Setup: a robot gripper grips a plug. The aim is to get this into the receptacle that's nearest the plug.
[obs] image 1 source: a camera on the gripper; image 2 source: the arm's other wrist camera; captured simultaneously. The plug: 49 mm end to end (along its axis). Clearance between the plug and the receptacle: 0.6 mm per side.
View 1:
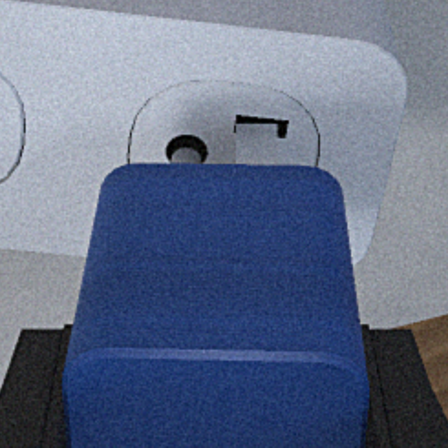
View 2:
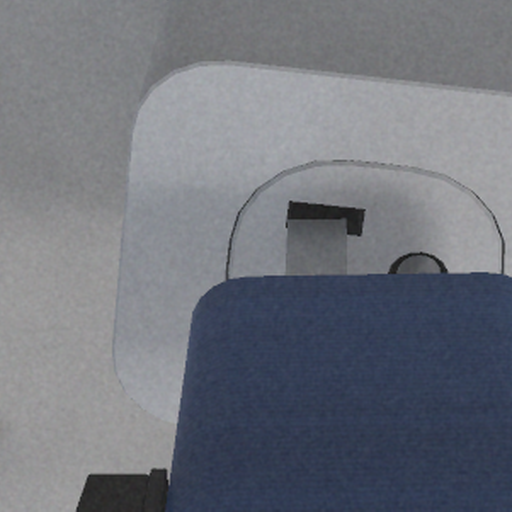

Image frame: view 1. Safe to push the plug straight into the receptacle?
Not yet. Roll the plug 7.4° clockwise, as seen from its tail end. Then slide it straight in.
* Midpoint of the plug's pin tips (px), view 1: [223, 158]
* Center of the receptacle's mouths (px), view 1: [223, 155]
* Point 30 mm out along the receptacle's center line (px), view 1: [223, 298]
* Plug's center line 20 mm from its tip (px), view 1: [220, 248]
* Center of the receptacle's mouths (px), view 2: [364, 272]
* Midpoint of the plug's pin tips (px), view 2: [364, 271]
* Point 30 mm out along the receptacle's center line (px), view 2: [364, 475]
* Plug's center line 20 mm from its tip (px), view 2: [369, 399]
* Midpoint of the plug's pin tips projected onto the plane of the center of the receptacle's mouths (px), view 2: [364, 269]
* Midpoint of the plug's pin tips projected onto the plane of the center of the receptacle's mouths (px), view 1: [223, 157]
